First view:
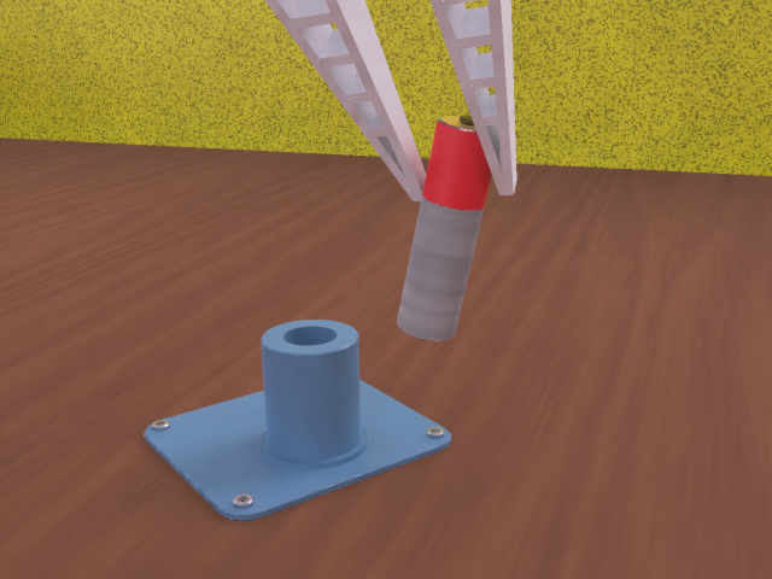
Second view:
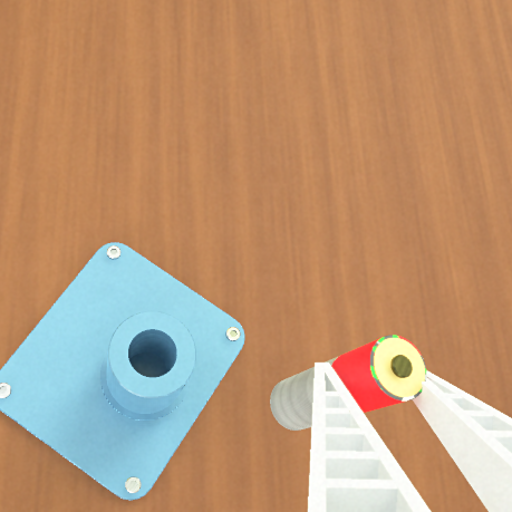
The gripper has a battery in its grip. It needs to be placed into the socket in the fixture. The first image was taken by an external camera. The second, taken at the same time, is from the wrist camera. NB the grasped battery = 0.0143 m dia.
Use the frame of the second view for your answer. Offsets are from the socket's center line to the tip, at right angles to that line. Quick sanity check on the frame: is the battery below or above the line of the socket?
Below
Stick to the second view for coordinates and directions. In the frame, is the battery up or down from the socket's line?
It's down from the line in the frame.
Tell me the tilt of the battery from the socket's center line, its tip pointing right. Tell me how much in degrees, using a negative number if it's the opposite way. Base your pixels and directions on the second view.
-11.6
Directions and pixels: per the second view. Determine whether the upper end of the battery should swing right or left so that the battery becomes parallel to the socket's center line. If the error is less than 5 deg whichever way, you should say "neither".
left
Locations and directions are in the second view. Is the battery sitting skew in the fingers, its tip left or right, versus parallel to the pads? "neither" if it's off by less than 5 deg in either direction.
left
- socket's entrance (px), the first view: [310, 335]
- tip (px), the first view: [425, 328]
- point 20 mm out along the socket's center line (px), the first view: [307, 265]
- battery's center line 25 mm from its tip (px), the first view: [446, 230]
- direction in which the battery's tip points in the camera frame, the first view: [-0.18, 0.92, 0.36]
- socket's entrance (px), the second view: [152, 353]
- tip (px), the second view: [292, 404]
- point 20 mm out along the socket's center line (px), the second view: [158, 335]
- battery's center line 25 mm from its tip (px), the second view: [339, 388]
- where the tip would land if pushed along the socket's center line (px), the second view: [281, 411]
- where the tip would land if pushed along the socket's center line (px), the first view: [425, 376]
